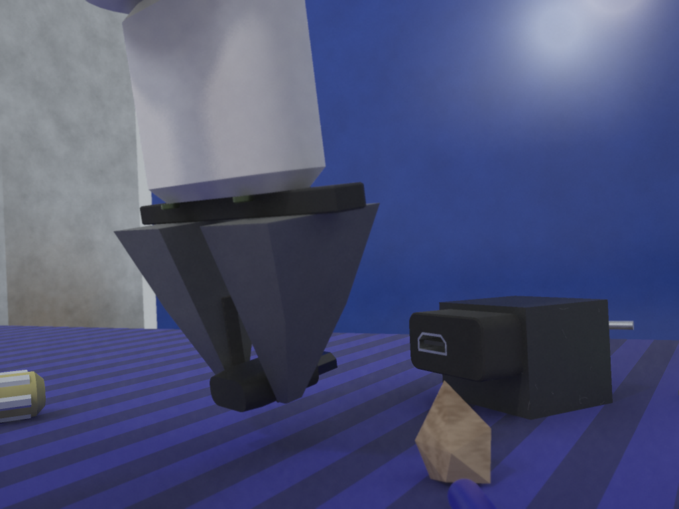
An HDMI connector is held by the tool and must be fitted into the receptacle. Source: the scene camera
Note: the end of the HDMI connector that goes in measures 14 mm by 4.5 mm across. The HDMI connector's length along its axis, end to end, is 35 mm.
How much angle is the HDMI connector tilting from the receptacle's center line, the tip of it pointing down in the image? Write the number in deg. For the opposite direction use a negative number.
-11

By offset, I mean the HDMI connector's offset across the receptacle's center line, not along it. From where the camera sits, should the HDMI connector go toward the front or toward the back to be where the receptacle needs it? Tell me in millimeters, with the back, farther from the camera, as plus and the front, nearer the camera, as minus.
+1.3 mm

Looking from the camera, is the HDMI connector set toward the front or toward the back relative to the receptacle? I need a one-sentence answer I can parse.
It is set toward the front.

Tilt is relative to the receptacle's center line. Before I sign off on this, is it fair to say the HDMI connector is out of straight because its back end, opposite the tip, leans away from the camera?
No

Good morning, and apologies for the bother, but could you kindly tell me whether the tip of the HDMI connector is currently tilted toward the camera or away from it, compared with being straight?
Away
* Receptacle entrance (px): (431, 343)
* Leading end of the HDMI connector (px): (321, 357)
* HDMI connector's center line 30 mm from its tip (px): (241, 388)
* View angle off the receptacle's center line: 55°

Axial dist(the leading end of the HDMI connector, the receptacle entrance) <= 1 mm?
No
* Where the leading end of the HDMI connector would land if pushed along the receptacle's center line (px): (434, 343)
